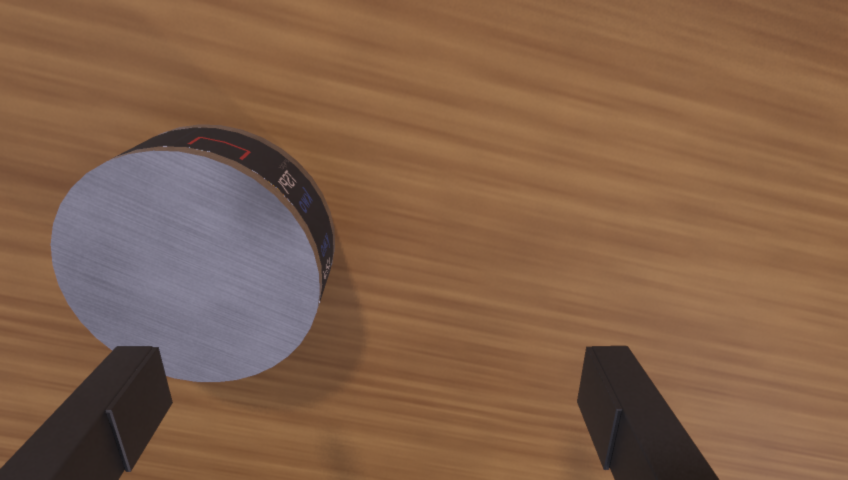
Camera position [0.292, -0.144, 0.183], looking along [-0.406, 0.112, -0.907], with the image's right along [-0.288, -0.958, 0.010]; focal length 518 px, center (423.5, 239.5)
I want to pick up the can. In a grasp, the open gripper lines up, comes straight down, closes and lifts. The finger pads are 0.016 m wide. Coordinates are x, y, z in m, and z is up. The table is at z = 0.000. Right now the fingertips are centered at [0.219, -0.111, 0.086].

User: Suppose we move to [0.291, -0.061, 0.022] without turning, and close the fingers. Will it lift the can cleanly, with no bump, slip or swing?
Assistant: No

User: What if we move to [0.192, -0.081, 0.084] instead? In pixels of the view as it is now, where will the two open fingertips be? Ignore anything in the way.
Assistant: [114, 472] and [481, 471]

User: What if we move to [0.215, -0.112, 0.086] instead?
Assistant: [177, 386] and [587, 385]

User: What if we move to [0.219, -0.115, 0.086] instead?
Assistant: [178, 371] and [594, 371]

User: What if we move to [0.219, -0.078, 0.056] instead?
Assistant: [108, 335] and [439, 334]
